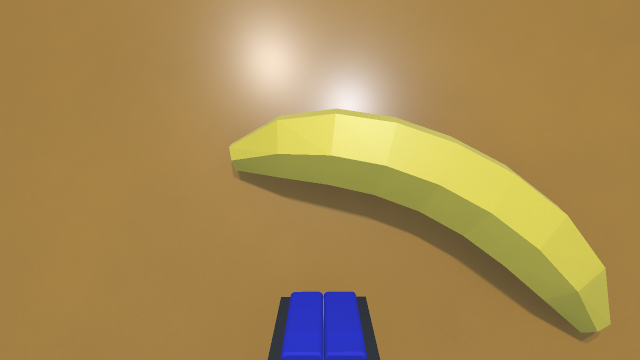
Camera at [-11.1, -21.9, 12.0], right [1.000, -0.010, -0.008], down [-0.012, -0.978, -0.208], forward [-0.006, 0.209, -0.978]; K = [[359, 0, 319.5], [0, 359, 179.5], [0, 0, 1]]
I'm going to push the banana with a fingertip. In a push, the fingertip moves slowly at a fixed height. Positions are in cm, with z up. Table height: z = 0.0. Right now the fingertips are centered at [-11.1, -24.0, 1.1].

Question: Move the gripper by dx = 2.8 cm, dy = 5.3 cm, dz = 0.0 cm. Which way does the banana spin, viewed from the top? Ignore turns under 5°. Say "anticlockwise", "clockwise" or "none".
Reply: clockwise

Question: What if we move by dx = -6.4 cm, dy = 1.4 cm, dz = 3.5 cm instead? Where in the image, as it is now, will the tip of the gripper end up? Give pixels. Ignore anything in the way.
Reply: [1, 296]
